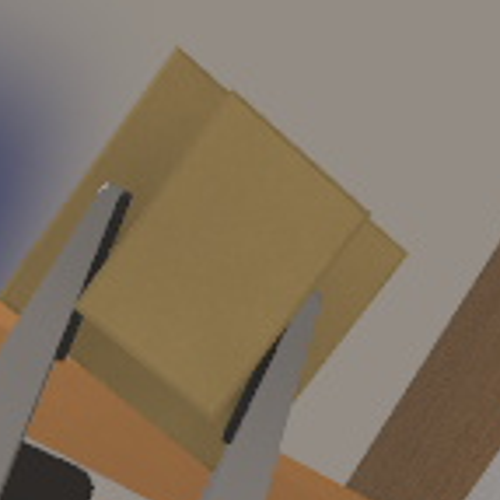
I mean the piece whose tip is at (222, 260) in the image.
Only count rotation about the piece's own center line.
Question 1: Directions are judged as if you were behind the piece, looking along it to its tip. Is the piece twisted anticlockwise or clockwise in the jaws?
anticlockwise

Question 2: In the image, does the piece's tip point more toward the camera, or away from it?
toward

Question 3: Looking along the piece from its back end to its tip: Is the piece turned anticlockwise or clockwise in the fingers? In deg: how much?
anticlockwise, 13°

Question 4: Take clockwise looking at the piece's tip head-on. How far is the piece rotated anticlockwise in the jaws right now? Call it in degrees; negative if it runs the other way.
-13
